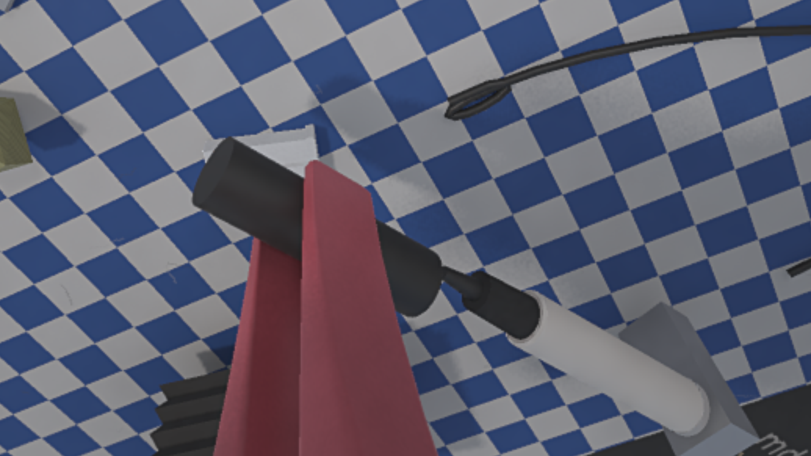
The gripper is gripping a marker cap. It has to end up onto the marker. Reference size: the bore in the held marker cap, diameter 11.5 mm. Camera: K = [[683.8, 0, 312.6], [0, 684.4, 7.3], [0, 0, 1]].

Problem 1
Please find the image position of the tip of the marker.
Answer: (442, 272)

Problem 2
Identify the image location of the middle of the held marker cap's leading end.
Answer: (420, 283)

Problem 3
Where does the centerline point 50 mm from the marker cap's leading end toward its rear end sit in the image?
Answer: (220, 174)

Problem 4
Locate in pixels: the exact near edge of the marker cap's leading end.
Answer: (438, 294)

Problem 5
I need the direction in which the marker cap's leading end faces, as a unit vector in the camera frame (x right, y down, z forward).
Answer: [0.80, 0.53, 0.28]

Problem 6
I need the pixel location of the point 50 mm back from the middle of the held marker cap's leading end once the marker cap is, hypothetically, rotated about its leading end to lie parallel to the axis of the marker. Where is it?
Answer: (220, 174)

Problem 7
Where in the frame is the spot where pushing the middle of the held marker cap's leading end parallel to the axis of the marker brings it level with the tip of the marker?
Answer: (455, 302)

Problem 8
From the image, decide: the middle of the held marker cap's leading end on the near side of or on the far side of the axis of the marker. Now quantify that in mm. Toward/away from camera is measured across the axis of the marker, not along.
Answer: Near side, 8.4 mm

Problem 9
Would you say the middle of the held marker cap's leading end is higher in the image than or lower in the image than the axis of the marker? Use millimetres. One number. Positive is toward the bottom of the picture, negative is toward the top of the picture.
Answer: 4.3

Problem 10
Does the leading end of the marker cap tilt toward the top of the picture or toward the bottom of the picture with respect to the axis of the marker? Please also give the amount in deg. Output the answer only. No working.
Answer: 0°
